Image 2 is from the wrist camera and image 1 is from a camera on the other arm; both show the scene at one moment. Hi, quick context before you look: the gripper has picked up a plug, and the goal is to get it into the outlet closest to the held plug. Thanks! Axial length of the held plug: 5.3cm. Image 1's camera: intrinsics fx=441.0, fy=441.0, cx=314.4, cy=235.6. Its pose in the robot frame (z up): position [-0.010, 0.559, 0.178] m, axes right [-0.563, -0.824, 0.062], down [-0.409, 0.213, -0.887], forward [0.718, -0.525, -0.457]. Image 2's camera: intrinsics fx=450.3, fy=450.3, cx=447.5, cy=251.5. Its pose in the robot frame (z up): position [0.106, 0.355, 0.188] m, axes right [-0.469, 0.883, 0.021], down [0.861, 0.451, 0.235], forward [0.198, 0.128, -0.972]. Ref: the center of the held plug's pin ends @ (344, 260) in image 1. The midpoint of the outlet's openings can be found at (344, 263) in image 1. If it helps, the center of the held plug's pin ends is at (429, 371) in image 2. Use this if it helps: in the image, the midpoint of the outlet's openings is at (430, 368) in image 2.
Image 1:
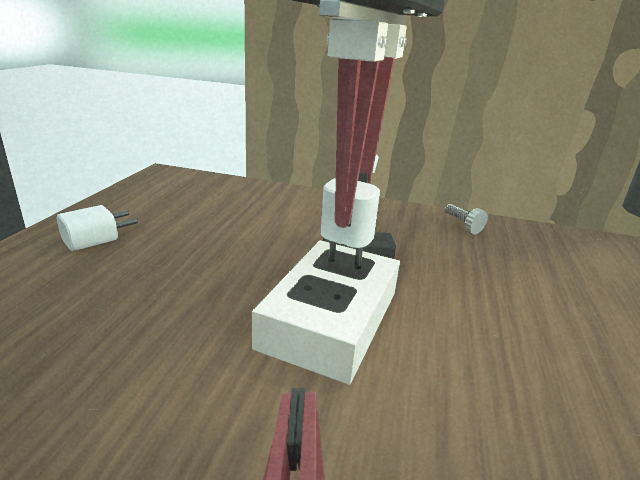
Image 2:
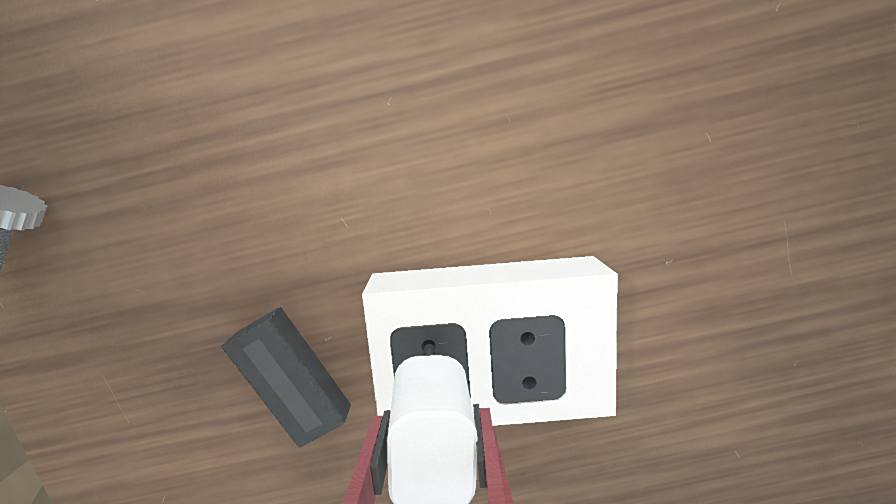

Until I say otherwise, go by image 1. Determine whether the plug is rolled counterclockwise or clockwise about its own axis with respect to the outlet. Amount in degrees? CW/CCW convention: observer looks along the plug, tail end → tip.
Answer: clockwise, 5.0°

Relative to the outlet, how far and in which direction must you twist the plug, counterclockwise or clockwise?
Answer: Twist it 5.0° counterclockwise.

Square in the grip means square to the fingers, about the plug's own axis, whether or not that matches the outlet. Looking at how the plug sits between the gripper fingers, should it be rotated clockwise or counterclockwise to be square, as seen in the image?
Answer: Counterclockwise

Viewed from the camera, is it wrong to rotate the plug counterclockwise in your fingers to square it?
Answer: No

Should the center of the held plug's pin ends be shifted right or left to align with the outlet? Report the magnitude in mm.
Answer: left, 0.1 mm

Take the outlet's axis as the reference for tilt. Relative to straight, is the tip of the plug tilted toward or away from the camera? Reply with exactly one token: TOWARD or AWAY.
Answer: AWAY

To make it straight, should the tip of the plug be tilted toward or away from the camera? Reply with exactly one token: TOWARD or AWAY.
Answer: TOWARD

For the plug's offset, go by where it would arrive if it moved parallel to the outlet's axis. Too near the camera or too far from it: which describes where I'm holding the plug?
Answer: Too far from it.

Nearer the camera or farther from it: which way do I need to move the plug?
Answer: Nearer the camera.
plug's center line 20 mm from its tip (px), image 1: (347, 234)
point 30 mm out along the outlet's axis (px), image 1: (348, 223)
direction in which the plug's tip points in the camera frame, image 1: [-0.05, 0.87, 0.49]
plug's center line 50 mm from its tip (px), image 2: (432, 458)
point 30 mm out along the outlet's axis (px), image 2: (429, 413)
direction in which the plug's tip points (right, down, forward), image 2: [-0.06, -0.23, 0.97]
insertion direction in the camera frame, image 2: [-0.02, -0.24, 0.97]
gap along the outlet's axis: 1.8 mm
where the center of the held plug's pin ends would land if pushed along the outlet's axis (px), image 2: (429, 369)
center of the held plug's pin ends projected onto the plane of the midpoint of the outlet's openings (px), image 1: (344, 263)

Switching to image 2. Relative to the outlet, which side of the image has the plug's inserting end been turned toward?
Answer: Left
